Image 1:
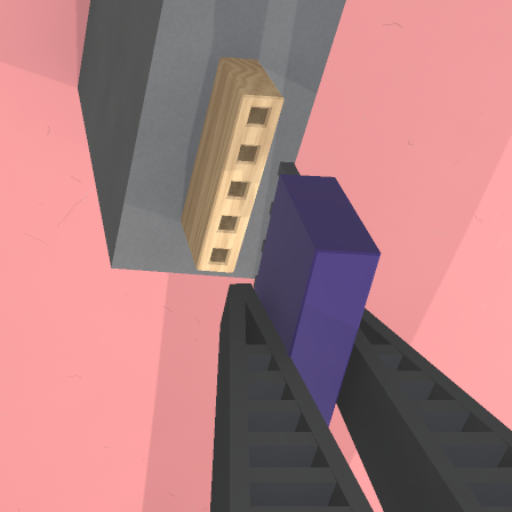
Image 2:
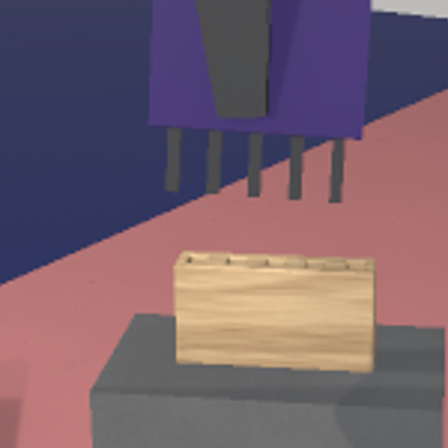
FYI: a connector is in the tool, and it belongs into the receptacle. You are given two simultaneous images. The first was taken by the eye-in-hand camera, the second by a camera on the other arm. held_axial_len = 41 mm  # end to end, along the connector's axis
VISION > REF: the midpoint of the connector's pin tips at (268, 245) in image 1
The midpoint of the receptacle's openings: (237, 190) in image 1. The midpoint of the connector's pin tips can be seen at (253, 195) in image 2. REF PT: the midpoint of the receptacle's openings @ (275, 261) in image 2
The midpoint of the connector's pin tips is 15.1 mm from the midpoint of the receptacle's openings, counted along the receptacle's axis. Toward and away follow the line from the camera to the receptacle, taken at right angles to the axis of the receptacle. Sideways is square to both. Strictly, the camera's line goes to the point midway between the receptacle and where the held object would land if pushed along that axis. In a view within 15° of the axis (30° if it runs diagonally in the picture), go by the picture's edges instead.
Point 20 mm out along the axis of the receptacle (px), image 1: (261, 240)
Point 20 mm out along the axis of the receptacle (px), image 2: (274, 167)
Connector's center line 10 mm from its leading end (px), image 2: (256, 145)
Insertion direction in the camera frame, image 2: [0.01, 0.97, 0.25]
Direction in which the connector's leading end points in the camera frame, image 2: [-0.06, 0.98, 0.18]
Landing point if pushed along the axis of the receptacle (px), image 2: (254, 267)
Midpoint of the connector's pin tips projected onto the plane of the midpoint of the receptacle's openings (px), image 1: (250, 207)
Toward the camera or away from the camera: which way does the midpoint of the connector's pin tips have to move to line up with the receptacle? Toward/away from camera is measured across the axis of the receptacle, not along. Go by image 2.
Away
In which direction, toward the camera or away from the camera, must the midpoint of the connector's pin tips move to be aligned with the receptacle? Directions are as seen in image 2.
Away
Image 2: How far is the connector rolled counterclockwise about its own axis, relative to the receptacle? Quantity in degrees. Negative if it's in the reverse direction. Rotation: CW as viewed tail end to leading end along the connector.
3
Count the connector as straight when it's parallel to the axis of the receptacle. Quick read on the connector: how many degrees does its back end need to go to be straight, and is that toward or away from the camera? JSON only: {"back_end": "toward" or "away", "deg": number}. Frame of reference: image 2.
{"back_end": "toward", "deg": 4}
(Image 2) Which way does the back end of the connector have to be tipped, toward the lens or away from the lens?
Toward the lens
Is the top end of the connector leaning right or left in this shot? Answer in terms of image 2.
Right.
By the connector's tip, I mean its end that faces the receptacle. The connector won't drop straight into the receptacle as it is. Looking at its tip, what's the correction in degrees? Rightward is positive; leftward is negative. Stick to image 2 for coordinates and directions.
+4°
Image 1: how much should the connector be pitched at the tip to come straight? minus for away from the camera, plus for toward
+5°
